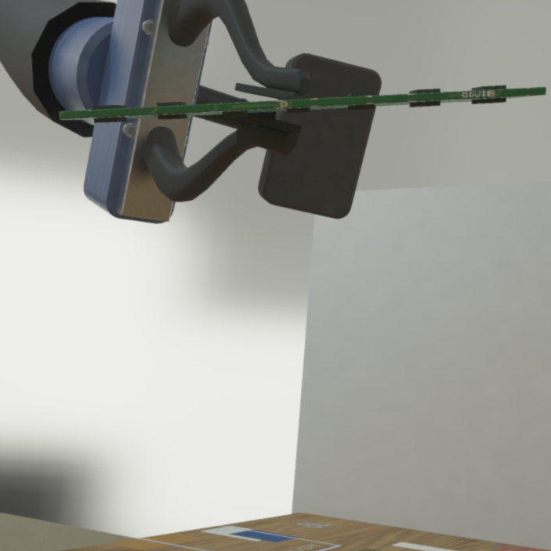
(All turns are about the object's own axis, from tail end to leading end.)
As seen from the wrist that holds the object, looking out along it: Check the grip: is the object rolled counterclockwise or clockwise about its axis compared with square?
clockwise
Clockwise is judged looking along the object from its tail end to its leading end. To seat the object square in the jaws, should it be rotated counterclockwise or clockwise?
counterclockwise
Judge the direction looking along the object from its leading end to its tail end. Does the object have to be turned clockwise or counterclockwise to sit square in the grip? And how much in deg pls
clockwise, 15°
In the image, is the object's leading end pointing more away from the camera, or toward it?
toward
